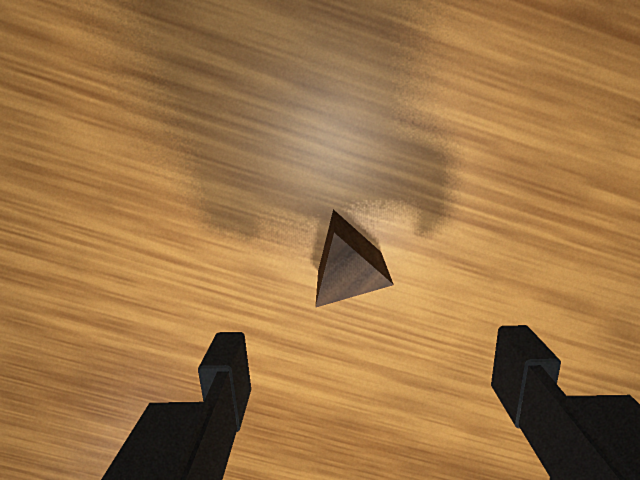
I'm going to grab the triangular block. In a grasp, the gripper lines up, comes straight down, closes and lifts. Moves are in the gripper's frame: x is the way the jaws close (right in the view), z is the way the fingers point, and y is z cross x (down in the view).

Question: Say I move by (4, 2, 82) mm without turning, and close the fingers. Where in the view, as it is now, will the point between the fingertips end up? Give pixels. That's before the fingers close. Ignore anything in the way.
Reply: (361, 264)

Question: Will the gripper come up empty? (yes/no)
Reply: no

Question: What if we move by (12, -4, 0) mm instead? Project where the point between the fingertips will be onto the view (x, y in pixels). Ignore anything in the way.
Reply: (408, 347)

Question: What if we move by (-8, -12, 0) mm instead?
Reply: (342, 324)

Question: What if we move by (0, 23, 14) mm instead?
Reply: (366, 387)
